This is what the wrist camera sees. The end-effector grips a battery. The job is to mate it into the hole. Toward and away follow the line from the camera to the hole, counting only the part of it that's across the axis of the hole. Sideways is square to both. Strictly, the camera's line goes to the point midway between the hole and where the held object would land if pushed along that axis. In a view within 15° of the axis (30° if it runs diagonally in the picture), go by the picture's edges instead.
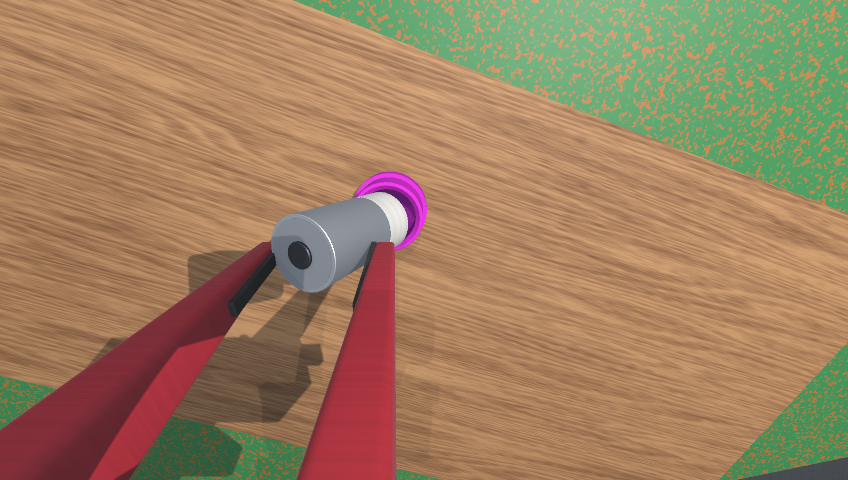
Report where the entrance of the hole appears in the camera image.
(387, 218)

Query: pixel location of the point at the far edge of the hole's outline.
(376, 243)

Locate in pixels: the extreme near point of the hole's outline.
(397, 192)

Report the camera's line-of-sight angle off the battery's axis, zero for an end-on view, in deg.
33

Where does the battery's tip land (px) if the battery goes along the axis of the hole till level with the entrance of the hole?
(384, 216)

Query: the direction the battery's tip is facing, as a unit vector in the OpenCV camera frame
[0.40, -0.26, 0.88]

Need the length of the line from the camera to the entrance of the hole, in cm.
15.5 cm

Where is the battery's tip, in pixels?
(382, 220)

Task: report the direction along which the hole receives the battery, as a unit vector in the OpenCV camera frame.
[0.00, -0.34, 0.94]

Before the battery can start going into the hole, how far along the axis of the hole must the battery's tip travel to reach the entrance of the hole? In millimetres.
8.0 mm

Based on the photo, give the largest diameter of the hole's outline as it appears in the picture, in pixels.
58

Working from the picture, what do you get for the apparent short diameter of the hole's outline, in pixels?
54

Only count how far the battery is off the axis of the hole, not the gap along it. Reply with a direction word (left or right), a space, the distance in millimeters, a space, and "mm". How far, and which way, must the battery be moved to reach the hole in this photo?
right 1.5 mm

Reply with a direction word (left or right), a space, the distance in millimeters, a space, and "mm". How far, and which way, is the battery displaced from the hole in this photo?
left 1.5 mm

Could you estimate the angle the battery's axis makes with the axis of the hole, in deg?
24
